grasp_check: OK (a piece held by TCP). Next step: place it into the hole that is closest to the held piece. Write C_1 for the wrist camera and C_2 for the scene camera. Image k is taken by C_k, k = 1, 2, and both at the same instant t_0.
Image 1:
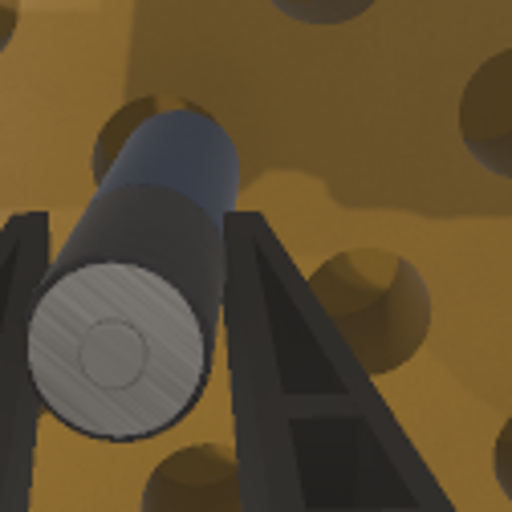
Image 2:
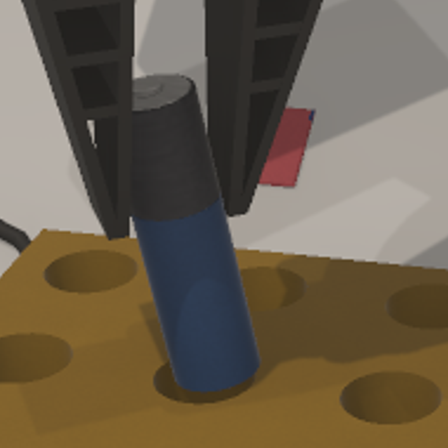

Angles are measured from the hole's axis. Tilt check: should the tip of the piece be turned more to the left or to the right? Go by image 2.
left

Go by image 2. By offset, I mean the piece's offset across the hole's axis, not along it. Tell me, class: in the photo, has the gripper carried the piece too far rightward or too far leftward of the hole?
It has carried it too far rightward.

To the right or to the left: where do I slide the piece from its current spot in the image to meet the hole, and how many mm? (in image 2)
To the left, 2.2 mm
